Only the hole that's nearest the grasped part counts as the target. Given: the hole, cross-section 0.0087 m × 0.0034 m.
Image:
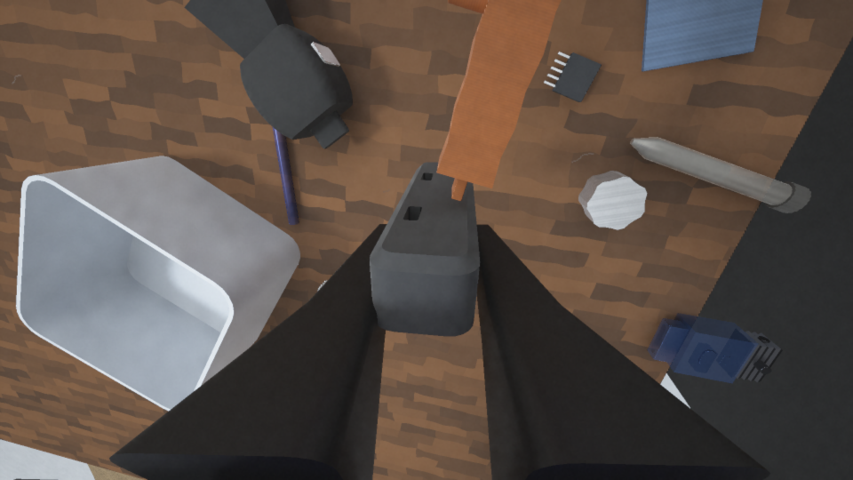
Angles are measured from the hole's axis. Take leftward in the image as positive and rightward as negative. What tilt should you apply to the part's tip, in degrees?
-14°

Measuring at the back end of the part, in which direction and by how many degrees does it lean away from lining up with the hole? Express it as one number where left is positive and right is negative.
-14°

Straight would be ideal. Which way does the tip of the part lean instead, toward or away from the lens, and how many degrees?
Away from the lens, 2°

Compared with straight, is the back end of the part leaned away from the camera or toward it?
Toward the camera

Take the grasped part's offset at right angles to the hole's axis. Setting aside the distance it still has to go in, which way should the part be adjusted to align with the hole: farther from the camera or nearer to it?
Nearer

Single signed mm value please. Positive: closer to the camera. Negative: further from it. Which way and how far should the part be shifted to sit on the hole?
3.1

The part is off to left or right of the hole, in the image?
Right

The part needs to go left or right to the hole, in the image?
Left
